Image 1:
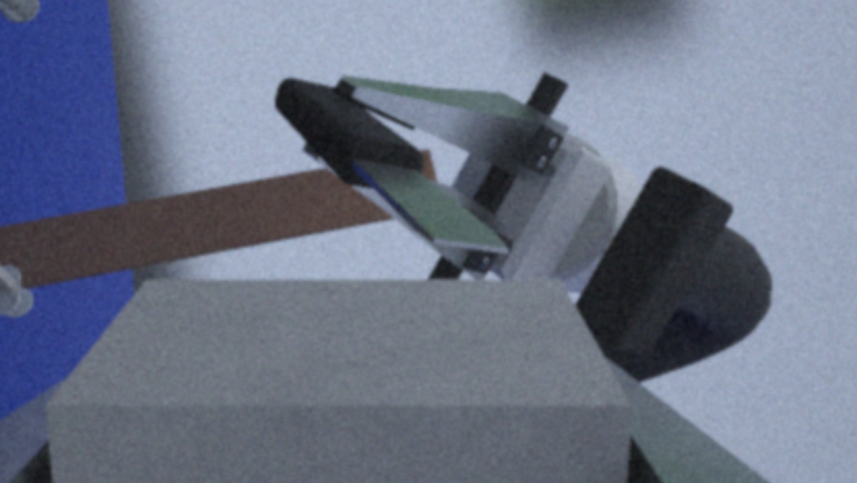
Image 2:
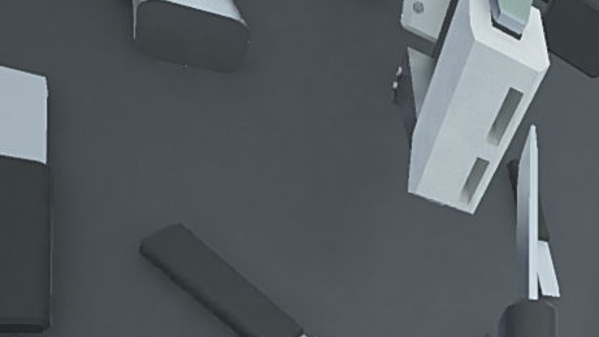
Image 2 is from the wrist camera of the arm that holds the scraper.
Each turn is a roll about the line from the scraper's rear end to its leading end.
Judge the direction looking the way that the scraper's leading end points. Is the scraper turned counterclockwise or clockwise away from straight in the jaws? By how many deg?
clockwise, 14°

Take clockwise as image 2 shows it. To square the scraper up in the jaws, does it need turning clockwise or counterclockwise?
counterclockwise

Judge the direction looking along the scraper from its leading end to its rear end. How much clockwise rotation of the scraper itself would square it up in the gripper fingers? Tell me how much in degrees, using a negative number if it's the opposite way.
14

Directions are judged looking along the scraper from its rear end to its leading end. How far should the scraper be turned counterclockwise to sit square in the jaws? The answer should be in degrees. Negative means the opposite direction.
14
